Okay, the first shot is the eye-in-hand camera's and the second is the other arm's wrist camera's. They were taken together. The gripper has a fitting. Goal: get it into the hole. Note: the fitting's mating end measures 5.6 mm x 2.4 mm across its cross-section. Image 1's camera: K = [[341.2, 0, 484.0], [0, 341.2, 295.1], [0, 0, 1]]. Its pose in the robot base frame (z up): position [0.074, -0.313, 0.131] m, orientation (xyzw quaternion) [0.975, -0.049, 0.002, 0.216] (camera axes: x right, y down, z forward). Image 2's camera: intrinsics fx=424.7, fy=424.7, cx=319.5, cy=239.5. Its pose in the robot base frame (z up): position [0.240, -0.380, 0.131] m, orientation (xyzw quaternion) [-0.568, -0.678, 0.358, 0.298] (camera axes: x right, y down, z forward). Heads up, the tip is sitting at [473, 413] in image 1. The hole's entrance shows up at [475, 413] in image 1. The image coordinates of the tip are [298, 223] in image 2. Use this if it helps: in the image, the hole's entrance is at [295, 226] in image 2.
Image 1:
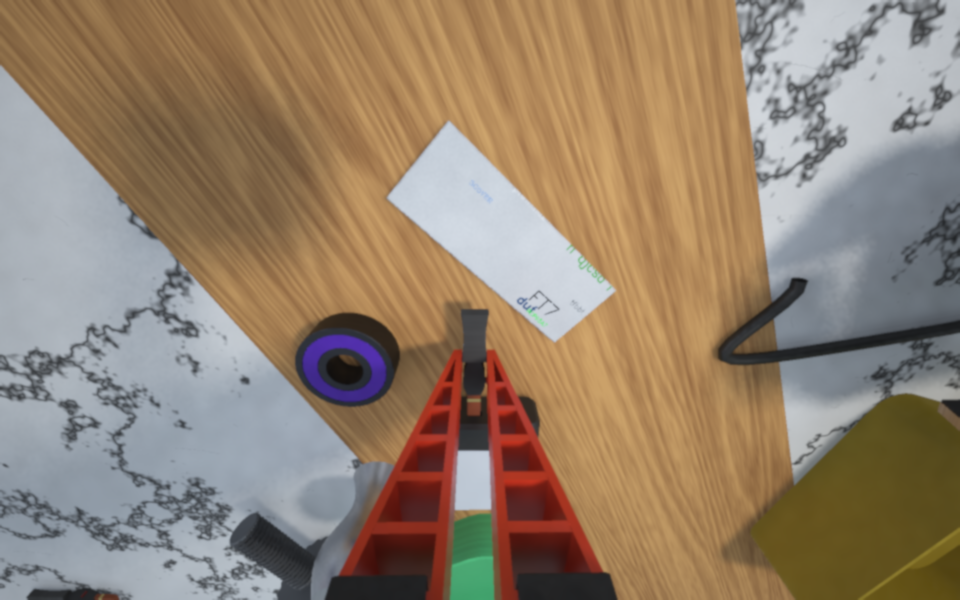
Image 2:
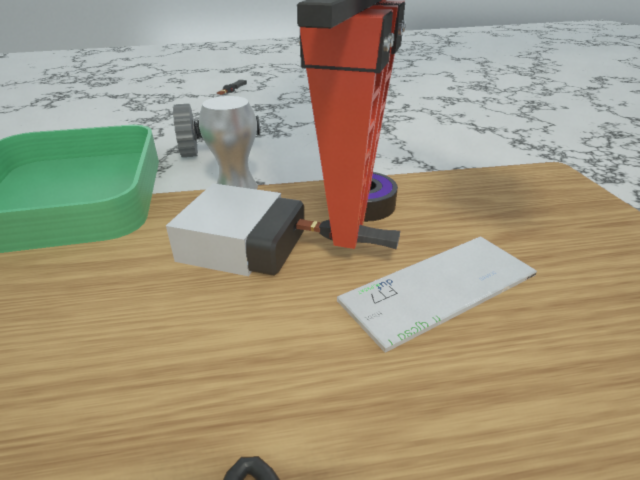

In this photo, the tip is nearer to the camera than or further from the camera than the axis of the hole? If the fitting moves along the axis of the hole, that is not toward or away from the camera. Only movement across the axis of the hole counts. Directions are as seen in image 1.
Nearer
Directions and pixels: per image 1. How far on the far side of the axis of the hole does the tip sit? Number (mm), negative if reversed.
-1.4
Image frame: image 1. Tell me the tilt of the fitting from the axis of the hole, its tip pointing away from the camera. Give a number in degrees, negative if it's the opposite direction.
0.0
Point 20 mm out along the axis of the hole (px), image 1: [475, 377]
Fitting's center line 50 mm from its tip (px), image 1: [474, 314]
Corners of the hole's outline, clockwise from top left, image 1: [468, 411], [481, 411], [482, 415], [468, 415]
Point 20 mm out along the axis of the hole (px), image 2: [333, 232]
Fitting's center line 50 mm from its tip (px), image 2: [396, 239]
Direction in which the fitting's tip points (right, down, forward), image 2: [-0.96, -0.16, 0.24]
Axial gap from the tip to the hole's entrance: 1.3 mm
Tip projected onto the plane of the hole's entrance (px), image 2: [295, 223]
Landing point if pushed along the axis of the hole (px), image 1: [473, 415]
